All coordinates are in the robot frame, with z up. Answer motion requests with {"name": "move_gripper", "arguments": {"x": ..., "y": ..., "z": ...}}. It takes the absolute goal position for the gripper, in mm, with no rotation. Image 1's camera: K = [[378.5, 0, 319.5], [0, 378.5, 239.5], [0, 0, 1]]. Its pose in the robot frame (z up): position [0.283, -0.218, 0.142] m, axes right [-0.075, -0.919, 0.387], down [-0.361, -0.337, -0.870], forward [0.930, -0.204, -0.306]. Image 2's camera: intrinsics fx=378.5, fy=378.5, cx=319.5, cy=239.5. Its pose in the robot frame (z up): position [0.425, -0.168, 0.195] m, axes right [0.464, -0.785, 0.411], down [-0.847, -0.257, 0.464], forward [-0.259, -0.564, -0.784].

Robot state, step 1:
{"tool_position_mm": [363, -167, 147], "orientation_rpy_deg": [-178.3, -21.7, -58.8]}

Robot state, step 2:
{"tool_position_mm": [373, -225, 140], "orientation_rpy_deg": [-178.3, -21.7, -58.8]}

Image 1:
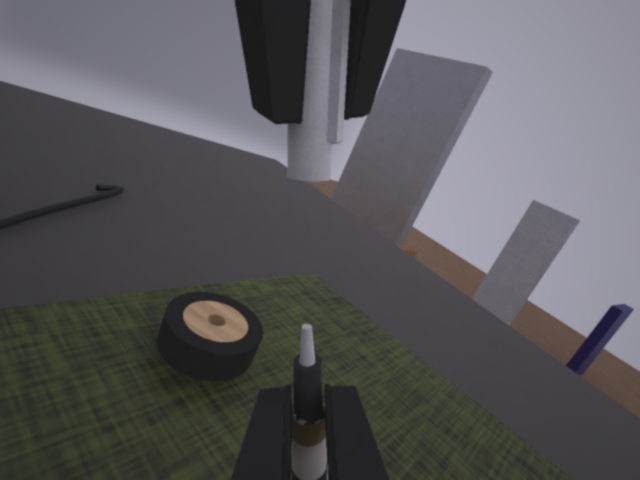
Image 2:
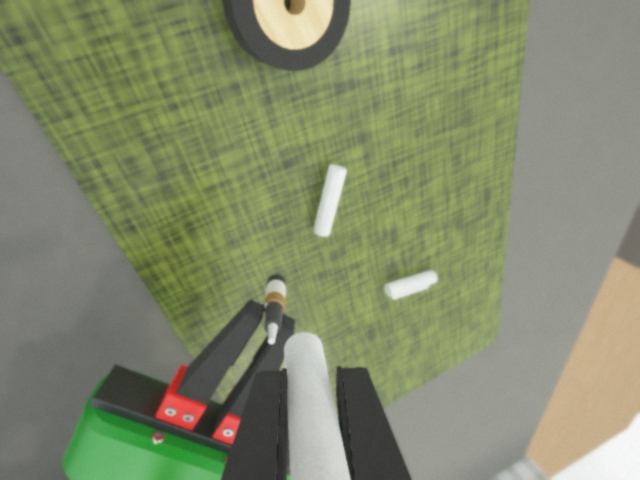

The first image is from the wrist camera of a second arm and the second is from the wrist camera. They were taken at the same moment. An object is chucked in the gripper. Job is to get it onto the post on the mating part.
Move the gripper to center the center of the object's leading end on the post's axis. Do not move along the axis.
{"name": "move_gripper", "arguments": {"x": 354, "y": -223, "z": 139}}

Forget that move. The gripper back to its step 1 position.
{"name": "move_gripper", "arguments": {"x": 363, "y": -167, "z": 147}}
